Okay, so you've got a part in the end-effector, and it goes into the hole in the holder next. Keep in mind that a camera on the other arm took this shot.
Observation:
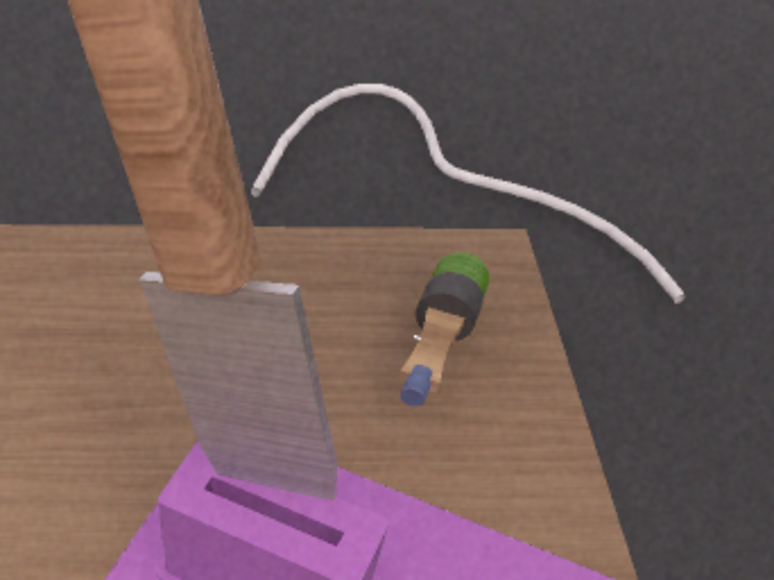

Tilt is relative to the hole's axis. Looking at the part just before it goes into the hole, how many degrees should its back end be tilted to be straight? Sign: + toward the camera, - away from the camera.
+9°
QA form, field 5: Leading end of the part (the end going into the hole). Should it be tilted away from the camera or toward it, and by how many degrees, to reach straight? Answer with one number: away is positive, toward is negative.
9°
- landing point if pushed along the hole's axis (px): [272, 508]
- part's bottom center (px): [274, 485]
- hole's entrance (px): [272, 510]
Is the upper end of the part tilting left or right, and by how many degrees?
Left, 15 degrees
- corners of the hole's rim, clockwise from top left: [211, 476], [344, 532], [336, 546], [203, 489]
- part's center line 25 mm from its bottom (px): [244, 382]
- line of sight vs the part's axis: 46°
